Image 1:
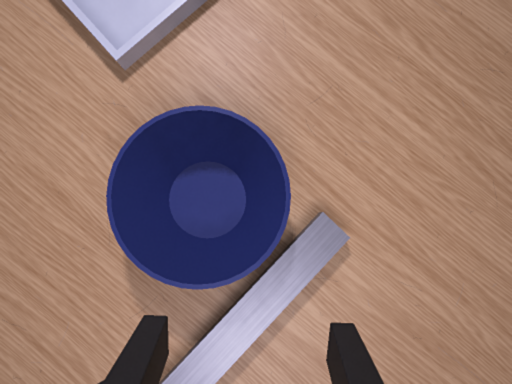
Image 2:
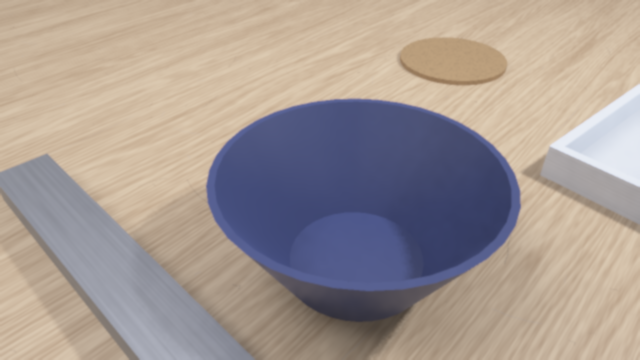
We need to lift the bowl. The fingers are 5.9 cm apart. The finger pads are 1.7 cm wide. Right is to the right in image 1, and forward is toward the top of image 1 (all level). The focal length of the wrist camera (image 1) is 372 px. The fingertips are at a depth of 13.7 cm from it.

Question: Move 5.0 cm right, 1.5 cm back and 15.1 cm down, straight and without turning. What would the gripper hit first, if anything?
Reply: Nothing
